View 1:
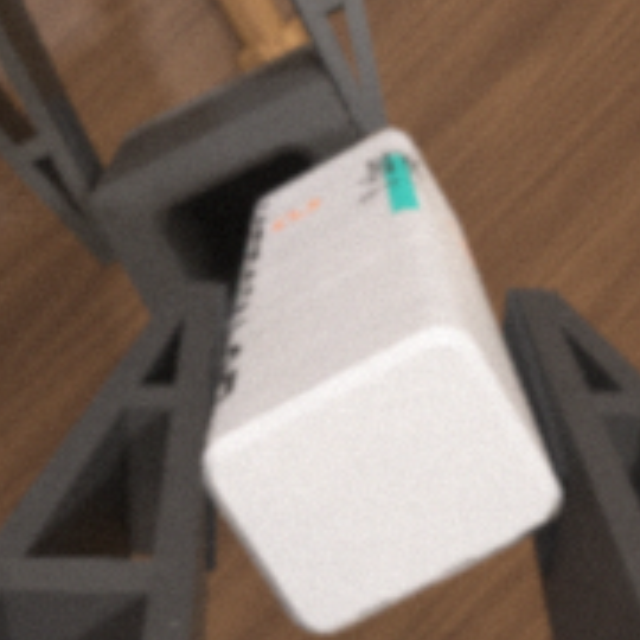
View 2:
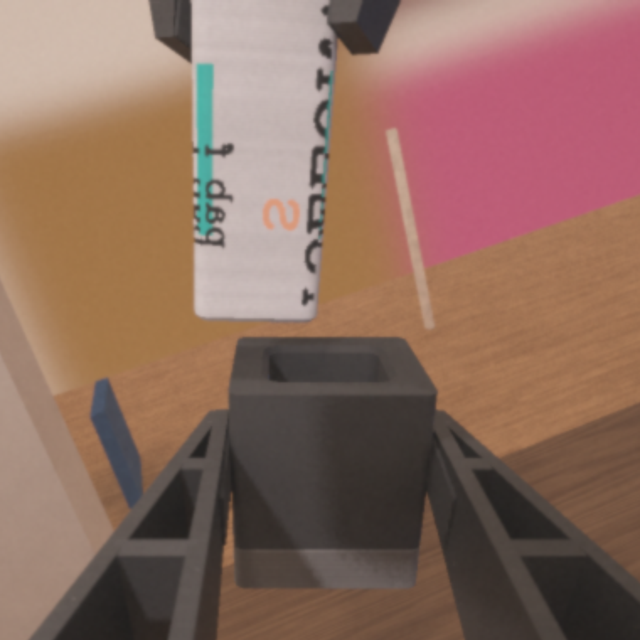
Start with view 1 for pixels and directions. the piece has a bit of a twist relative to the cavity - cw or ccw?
ccw
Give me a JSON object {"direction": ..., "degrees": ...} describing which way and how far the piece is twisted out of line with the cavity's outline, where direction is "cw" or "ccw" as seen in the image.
{"direction": "ccw", "degrees": 4}
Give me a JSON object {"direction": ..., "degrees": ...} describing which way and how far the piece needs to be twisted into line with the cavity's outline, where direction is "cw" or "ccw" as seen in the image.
{"direction": "cw", "degrees": 4}
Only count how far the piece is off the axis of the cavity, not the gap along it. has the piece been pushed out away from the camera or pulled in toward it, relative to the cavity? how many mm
pulled in toward the camera, 3 mm
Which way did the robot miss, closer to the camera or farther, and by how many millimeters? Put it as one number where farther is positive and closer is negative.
-3 mm
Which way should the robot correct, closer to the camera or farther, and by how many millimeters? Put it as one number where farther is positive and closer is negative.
+3 mm
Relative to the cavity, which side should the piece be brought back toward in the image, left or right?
Left
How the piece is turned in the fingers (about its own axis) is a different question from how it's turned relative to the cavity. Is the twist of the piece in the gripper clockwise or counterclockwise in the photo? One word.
counterclockwise
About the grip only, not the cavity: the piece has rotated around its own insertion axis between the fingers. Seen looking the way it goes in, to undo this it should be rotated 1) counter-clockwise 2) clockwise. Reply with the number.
2
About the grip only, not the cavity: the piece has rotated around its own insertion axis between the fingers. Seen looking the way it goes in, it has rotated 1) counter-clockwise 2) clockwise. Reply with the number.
1
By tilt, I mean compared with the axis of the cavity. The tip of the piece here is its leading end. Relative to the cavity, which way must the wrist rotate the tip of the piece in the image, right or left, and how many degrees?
Left, 3 degrees
